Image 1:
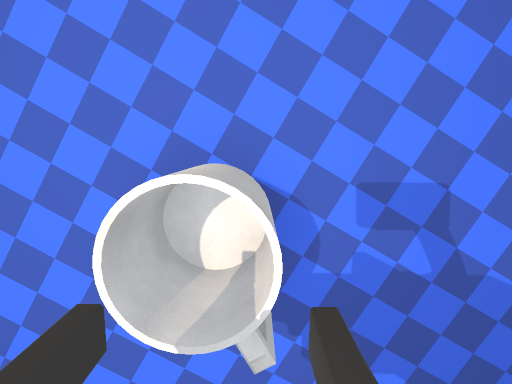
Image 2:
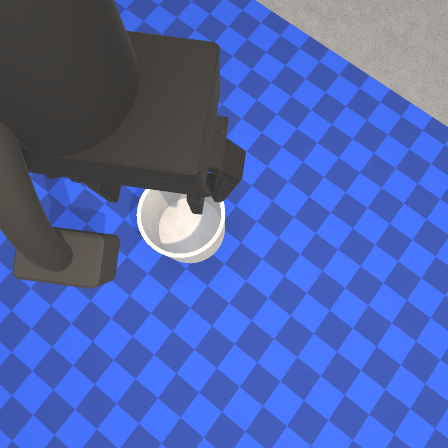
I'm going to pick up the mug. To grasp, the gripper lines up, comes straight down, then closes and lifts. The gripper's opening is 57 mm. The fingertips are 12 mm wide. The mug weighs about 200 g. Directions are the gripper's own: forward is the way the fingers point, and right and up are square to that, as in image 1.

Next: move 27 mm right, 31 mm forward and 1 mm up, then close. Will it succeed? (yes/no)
no

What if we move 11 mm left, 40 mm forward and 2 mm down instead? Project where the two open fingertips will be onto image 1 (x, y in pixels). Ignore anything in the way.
(128, 273) and (264, 275)

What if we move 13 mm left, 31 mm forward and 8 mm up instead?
(113, 258) and (261, 260)

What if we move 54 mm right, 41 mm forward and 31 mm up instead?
(287, 196) and (427, 198)

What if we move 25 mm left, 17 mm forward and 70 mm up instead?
(36, 80) and (225, 83)

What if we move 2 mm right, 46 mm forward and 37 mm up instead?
(161, 180) and (296, 182)
